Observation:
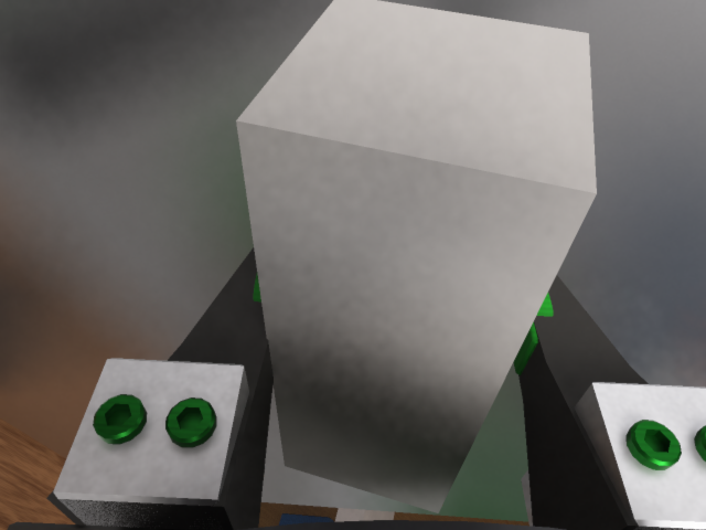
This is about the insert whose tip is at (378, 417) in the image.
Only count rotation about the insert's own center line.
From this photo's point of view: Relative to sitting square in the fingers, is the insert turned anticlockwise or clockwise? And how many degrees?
clockwise, 14°
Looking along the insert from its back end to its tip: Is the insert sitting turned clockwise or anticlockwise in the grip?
clockwise
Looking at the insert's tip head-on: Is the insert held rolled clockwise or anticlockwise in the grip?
anticlockwise
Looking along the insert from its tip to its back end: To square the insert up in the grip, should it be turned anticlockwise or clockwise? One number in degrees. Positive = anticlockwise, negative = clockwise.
-14
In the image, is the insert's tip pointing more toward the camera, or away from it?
away
